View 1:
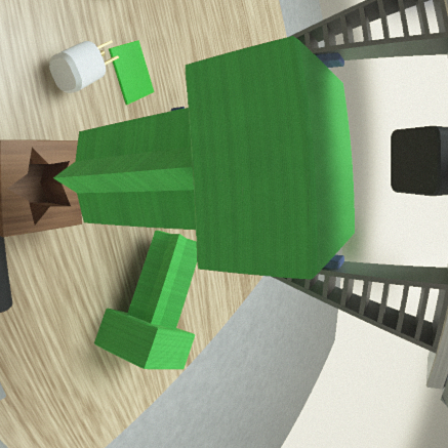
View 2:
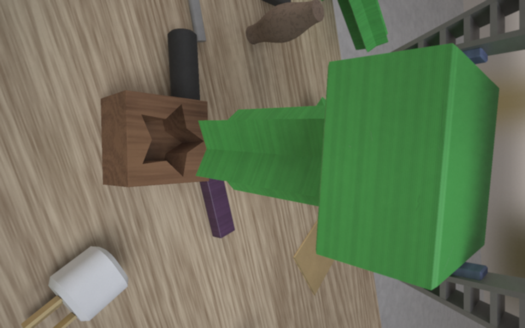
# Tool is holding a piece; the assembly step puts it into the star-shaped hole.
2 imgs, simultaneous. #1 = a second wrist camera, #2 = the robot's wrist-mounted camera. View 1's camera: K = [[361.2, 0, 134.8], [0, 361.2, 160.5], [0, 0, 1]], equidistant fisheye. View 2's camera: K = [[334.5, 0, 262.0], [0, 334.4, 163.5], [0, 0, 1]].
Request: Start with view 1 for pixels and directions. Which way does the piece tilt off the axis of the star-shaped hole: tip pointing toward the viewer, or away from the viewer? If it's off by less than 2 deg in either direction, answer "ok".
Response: ok
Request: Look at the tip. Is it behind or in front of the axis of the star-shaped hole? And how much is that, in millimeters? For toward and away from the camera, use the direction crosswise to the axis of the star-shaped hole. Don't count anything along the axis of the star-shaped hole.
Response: 2.9 mm in front
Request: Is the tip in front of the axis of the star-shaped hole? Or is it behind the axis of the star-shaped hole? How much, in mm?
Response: 2.9 mm in front
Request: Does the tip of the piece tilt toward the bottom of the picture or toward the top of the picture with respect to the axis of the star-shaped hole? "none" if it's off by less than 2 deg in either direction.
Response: down
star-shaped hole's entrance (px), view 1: (43, 185)
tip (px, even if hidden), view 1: (91, 176)
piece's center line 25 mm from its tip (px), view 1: (128, 173)
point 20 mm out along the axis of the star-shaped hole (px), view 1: (63, 187)
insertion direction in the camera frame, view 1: [-0.72, 0.00, 0.69]
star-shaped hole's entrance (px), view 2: (171, 140)
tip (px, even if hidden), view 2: (224, 149)
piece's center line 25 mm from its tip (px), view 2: (259, 152)
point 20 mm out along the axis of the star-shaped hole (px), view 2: (191, 138)
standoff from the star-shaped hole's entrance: 45.9 mm
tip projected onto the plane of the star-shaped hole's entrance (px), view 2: (175, 151)
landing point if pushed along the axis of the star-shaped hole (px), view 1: (40, 174)
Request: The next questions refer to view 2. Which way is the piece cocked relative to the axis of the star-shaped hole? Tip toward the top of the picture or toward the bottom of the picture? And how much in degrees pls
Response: 5 deg up
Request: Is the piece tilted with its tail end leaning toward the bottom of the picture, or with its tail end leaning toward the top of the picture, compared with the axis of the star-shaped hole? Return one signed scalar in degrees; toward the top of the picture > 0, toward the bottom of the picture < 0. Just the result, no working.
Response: -5
